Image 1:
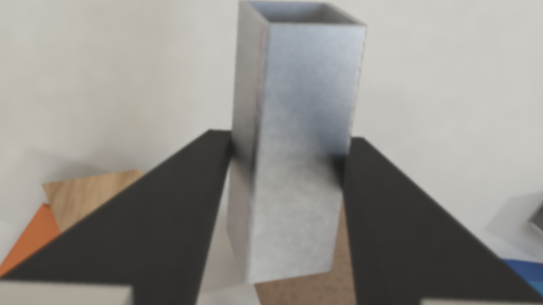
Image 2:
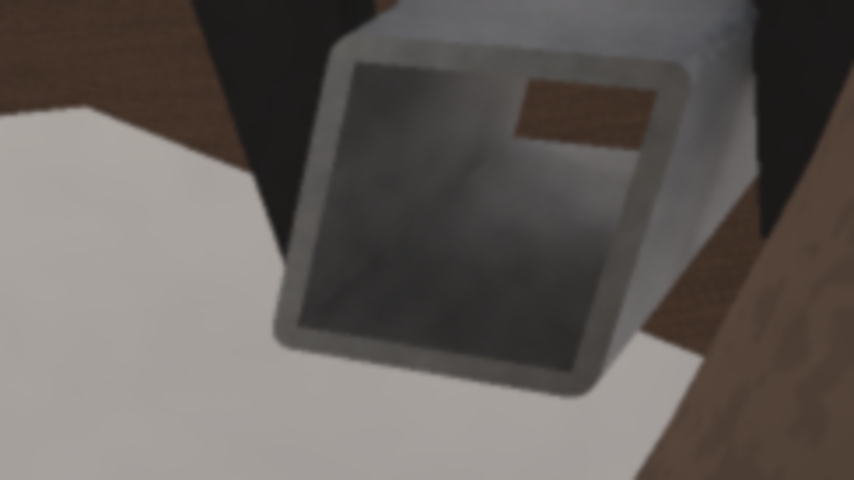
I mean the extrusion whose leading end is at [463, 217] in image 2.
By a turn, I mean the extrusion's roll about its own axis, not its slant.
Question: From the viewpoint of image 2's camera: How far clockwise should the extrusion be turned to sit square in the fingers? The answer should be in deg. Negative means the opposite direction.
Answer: -19
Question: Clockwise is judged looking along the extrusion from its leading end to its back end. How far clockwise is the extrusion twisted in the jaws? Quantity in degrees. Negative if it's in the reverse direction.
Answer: 19
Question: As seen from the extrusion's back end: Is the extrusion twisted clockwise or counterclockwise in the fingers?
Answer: counterclockwise
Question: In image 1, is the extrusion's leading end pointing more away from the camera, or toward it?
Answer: away
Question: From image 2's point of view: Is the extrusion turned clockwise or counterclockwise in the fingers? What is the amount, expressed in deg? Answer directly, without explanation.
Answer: clockwise, 19°
